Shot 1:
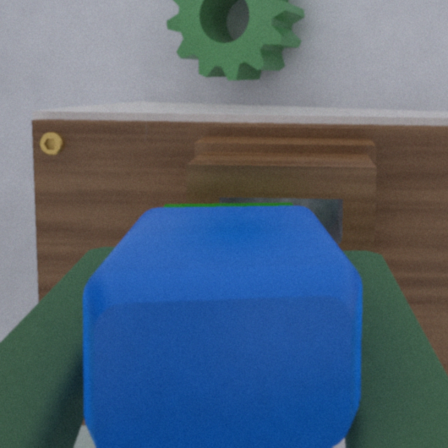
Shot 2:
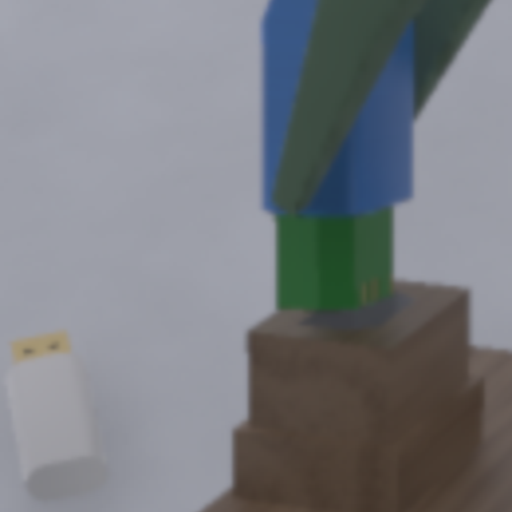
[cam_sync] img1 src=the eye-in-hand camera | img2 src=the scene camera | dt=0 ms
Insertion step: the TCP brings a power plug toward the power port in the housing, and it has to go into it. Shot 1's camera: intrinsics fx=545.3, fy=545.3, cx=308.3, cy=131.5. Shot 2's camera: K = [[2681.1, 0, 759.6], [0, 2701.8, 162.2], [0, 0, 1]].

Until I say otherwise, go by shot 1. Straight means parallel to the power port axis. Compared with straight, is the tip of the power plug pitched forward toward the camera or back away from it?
The tip is pitched back away from the camera.

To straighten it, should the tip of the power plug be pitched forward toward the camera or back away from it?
The tip should be pitched forward toward the camera.

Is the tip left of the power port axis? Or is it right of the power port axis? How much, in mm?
9 mm left

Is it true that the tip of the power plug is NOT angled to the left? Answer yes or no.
no

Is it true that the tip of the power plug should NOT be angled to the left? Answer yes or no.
yes

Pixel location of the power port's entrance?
x=280, y=232

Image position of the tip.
x=229, y=237

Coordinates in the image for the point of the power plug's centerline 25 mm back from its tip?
x=228, y=279

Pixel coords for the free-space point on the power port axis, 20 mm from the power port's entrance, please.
x=274, y=268

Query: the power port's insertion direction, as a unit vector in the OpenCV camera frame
[0.00, -0.11, 0.99]

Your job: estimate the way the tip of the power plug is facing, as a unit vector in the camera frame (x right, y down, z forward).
[-0.14, -0.05, 0.99]

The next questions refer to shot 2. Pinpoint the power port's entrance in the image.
x=361, y=308

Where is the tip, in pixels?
x=339, y=301

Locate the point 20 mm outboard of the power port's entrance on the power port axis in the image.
x=361, y=196

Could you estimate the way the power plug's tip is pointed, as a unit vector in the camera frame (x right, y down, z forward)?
[-0.01, 0.99, 0.10]

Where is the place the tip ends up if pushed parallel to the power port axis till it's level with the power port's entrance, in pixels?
x=339, y=324

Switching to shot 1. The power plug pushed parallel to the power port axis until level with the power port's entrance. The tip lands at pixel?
x=232, y=230

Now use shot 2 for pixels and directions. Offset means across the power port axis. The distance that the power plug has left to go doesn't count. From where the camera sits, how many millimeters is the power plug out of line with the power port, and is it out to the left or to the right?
4 mm, to the left

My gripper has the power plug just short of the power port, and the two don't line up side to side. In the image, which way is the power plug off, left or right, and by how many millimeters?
Left, 4 mm
